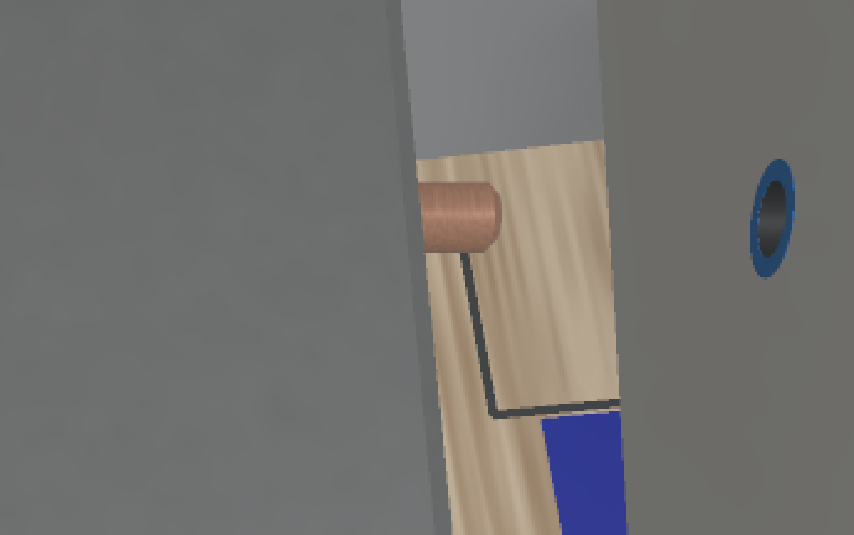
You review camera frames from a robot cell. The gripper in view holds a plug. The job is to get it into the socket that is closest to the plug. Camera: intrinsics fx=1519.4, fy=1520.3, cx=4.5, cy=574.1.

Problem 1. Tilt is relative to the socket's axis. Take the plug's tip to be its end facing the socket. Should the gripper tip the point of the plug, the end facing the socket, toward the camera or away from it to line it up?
Toward the camera
